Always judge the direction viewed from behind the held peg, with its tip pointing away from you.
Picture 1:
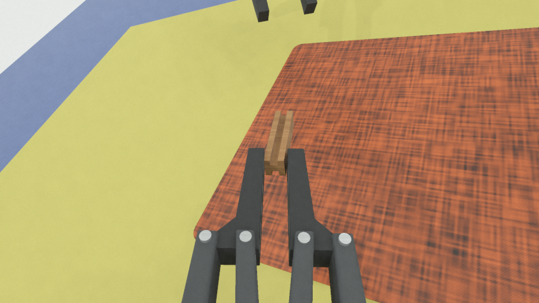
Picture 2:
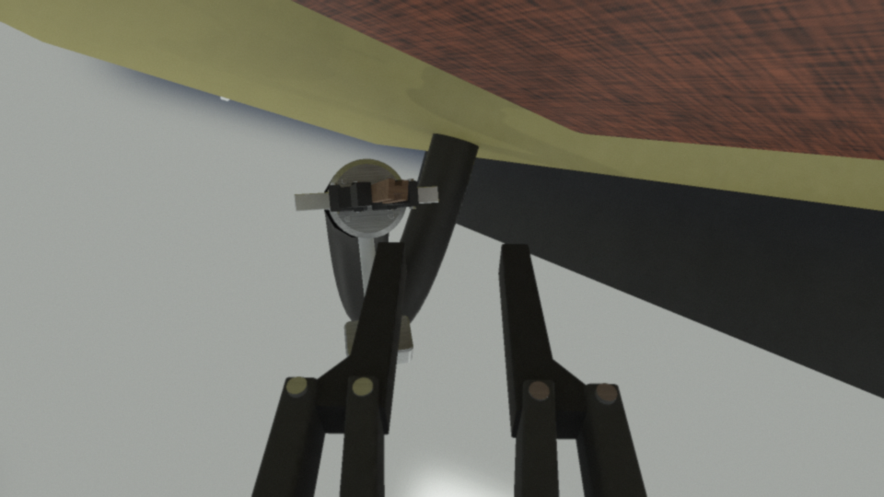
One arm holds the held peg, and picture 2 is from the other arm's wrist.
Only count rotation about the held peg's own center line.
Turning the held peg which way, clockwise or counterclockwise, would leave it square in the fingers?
clockwise
